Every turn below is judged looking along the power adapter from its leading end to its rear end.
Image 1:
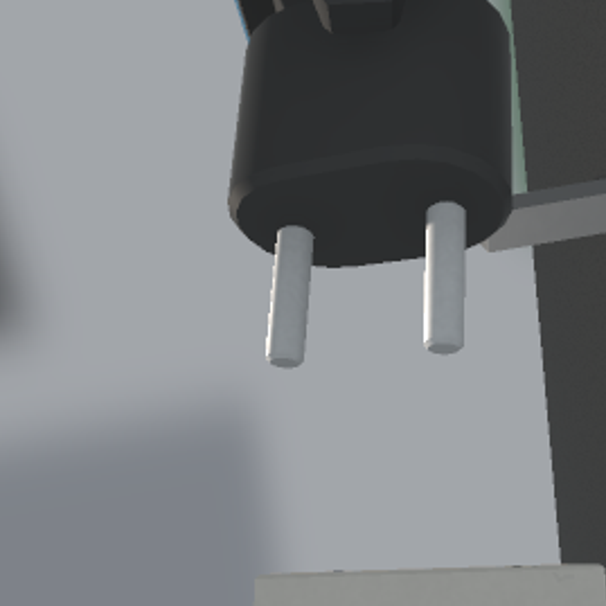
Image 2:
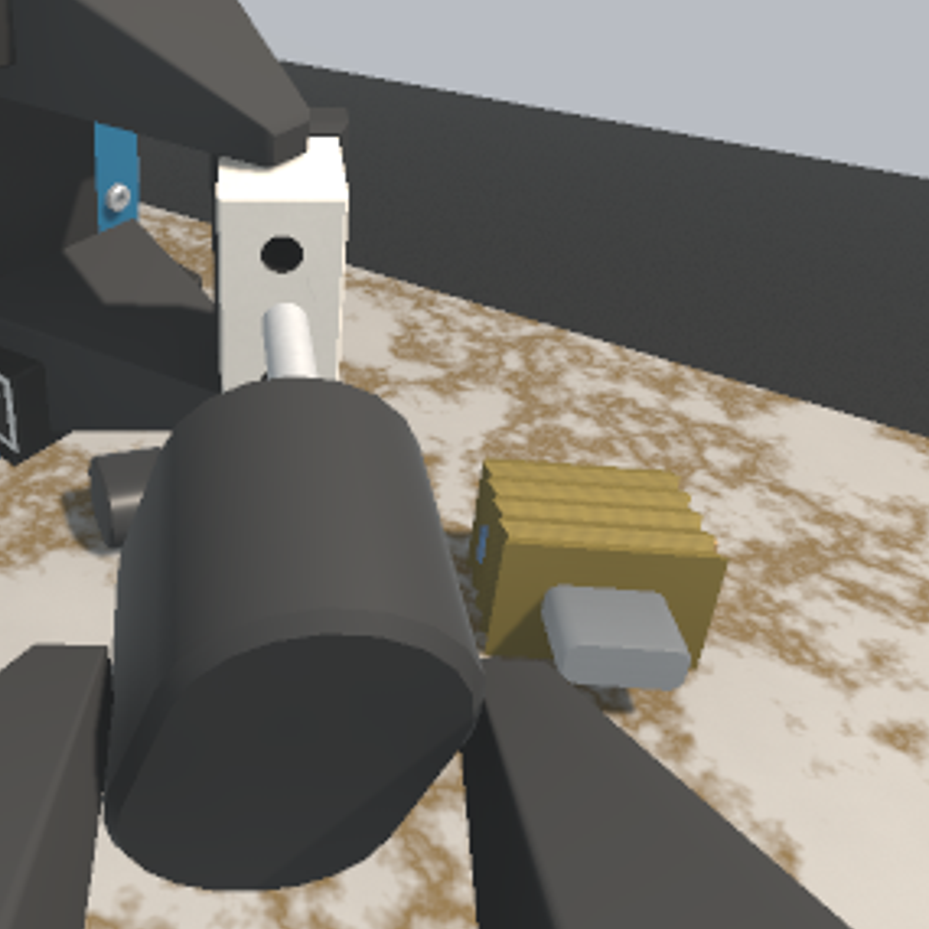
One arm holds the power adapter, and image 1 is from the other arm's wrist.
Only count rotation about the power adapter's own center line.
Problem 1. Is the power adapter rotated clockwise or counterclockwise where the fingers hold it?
counterclockwise
